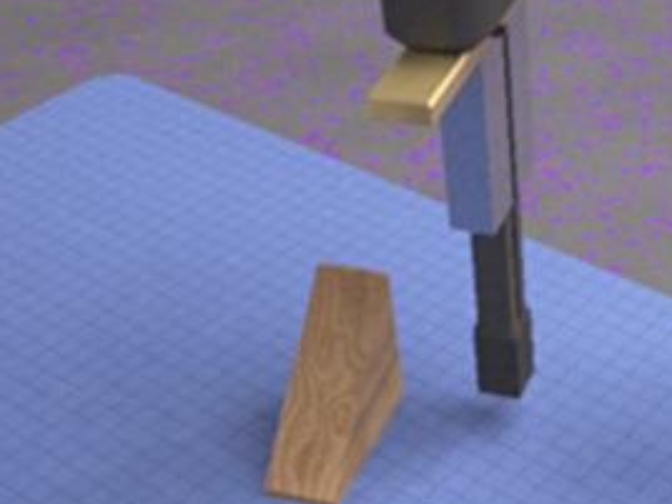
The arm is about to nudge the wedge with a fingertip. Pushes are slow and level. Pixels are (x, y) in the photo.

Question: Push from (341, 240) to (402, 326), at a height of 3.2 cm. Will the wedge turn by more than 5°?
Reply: Yes.

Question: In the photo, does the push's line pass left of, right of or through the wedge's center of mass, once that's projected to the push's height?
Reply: Right of it

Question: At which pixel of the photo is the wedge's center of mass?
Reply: (341, 385)

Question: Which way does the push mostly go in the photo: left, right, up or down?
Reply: down
